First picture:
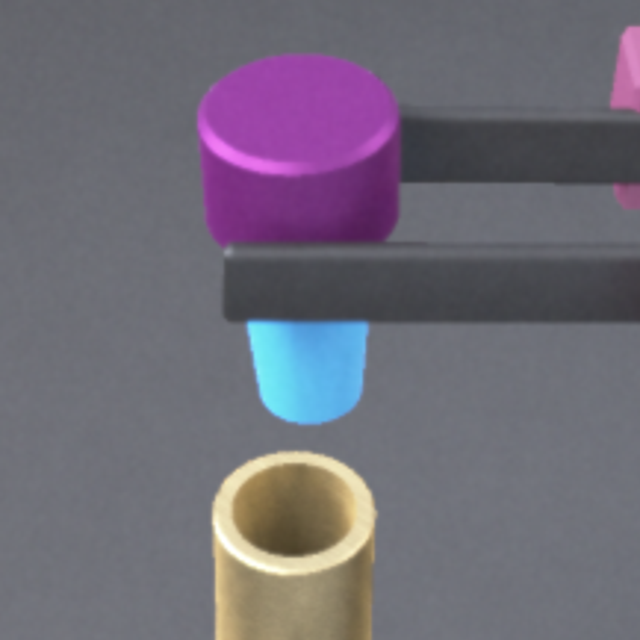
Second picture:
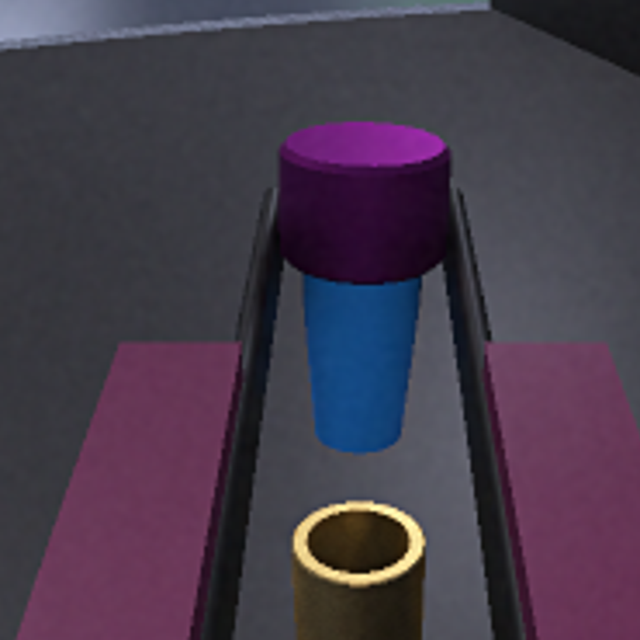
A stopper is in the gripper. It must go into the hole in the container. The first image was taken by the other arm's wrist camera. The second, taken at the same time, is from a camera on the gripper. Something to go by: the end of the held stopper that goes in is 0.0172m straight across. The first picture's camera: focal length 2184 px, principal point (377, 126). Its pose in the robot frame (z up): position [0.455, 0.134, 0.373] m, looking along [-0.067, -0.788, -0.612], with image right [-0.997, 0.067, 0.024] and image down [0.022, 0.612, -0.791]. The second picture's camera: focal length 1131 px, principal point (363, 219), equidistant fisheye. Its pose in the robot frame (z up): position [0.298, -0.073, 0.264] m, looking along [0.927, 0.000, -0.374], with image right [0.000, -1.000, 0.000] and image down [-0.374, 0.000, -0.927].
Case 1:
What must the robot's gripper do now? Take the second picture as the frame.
Tilt the stopper's back end 2 degrees nearer to the camera, pivoting on its lower end. Move the stopper 2 mm further from the camera. Then push it straight in.
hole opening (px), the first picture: (294, 509)
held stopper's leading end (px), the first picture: (311, 387)
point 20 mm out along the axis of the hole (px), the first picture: (294, 405)
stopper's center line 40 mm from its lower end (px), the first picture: (299, 145)
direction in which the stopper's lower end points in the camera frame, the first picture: [0.02, 0.80, 0.59]
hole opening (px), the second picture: (358, 540)
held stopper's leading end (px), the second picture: (358, 430)
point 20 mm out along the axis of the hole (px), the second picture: (358, 440)
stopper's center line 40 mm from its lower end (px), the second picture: (364, 182)
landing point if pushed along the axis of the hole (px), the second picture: (358, 548)
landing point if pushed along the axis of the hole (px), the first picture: (310, 508)
